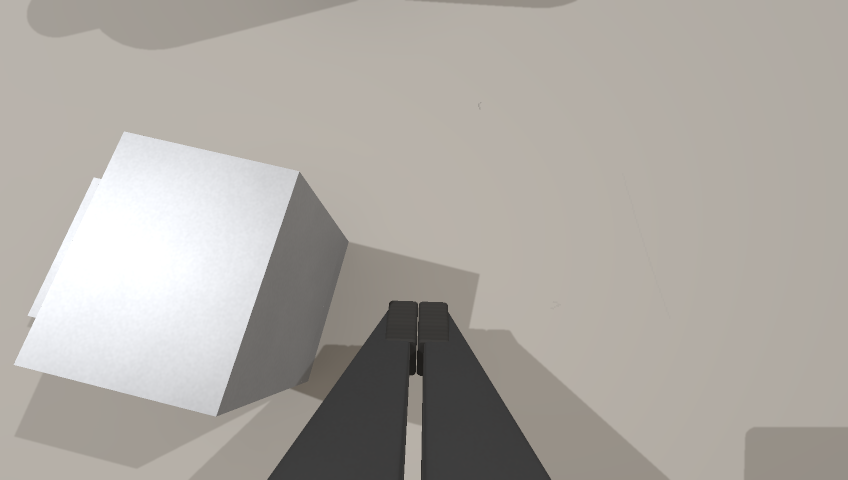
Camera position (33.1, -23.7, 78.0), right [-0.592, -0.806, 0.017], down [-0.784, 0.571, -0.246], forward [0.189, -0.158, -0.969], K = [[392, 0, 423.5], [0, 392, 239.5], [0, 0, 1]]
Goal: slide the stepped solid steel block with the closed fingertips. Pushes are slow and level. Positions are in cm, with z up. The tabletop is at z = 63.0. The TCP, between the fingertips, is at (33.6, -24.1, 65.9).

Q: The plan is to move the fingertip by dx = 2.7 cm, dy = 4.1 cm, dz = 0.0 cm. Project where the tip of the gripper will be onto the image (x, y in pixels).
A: (255, 325)

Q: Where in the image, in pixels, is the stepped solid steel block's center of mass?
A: (218, 279)

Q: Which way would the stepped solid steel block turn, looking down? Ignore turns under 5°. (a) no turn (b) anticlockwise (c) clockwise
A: c

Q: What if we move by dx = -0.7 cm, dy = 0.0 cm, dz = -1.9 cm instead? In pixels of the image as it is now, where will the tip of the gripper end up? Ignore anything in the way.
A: (430, 338)

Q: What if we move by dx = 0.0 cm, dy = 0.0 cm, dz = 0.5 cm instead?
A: (418, 317)

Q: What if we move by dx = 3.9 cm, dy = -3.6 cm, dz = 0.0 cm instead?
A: (435, 158)

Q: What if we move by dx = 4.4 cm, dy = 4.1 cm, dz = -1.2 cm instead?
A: (241, 285)

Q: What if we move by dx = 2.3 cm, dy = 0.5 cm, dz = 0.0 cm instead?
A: (359, 267)
